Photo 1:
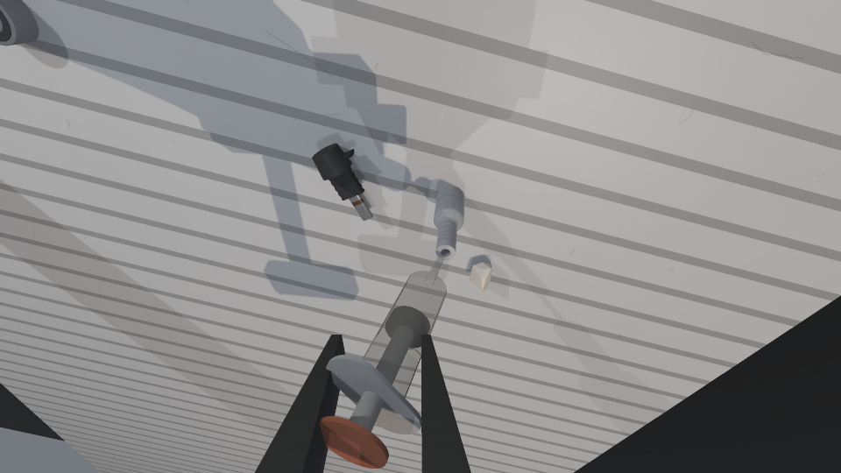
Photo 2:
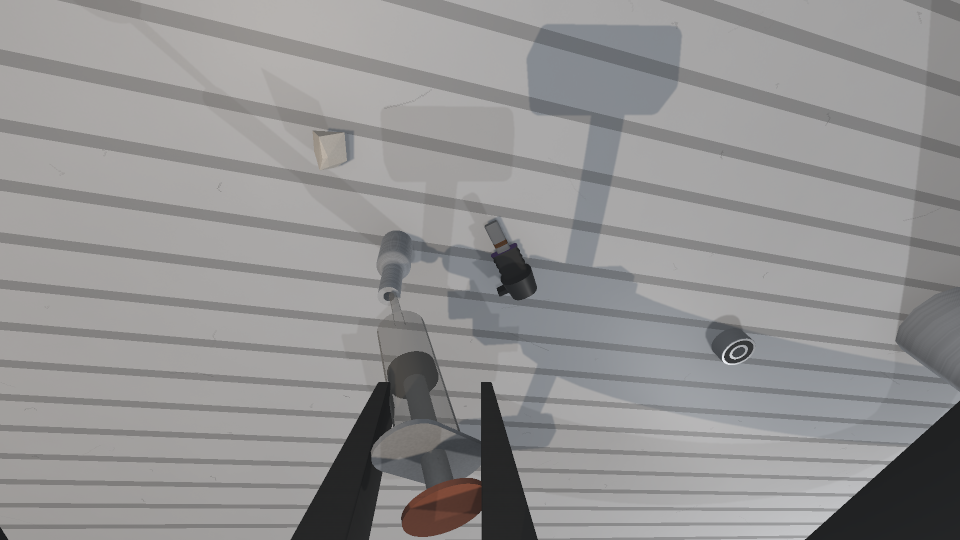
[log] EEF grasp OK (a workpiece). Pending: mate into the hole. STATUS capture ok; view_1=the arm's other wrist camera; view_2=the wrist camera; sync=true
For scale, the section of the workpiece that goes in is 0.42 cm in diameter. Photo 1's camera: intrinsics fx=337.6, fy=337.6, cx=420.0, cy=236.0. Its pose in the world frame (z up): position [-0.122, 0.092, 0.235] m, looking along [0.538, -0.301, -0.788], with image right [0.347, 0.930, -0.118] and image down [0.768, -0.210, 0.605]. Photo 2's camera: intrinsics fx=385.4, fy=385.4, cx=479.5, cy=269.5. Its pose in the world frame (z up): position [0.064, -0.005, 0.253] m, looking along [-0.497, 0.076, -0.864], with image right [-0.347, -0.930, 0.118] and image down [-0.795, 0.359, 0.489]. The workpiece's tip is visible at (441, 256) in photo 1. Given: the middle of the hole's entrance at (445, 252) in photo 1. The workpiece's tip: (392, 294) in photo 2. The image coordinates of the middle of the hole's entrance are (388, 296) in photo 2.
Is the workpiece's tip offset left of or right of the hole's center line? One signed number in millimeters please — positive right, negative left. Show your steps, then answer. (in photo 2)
Tip at (392, 294), hole at (388, 296)
Gap along the axis ≈ 1.3 mm
Pushed straight in, it lands at (392, 292)
Its miss has a component of 3.3 px right
Scale that way ≈ 2.27 px/mm
Offset = 3.3 / 2.27 = 1.5 mm
Answer: 1.5

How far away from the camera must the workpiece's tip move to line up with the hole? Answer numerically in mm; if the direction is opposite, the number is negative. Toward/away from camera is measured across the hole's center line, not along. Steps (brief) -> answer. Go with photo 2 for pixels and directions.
Photo 2: tip at (392, 294), hole at (388, 296)
Photo 1: tip at (441, 256), hole at (445, 252)
Let g be the gap along the axis, d the offset away from photo 2's camera, and s the offset to the right in photo 2
s ≈ 1.5 mm
In photo 2 it looks -1.1 mm out along the axis: 0.55 g + 0.83 d - 0.01 s = -1.1
In photo 1 it looks 2.3 mm out along the axis: 0.64 g - 0.75 d - 0.16 s = 2.3
Solving: g = 1.4 mm, d = -2.2 mm
Answer: 2.2

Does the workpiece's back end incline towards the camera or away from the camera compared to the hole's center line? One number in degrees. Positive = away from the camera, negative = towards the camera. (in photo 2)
1

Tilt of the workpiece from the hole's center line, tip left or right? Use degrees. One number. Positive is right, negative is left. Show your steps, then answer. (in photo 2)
Tip at (392, 294)
50 mm back along its center line: (413, 377)
If it were straight, that would be at (381, 375)
The difference has a component of 32.6 px right
At about 2.98 px/mm, that's 32.6 / 2.98 = 10.9 mm
Its back end leans asin(10.9 / 50) = 13° that way, so its tip points left
Answer: -13

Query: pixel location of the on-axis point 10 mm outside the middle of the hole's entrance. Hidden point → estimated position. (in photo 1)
(444, 266)

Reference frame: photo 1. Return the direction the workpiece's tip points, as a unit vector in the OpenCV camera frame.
[0.32, -0.52, 0.79]

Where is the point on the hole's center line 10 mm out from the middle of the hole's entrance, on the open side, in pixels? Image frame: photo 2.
(386, 309)

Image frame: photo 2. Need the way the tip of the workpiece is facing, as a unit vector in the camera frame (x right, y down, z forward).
[-0.32, -0.52, 0.79]

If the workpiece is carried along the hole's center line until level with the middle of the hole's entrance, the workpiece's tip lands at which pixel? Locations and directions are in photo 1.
(441, 255)

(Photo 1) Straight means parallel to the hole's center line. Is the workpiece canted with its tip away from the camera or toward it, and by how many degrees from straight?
Tip away from the camera, 4°

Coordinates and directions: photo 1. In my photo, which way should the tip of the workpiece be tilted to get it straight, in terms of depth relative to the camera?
Toward the camera
